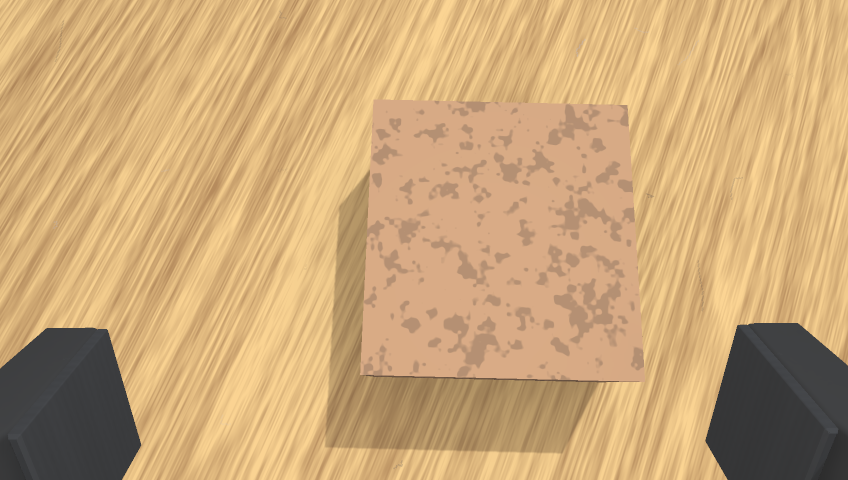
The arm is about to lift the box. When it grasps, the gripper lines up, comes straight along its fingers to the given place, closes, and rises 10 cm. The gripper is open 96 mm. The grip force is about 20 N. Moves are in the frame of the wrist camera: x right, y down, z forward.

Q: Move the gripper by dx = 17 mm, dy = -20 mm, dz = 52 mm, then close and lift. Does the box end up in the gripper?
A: Yes

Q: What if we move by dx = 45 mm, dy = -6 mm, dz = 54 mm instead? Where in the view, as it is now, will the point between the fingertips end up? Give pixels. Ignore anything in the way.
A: [600, 311]
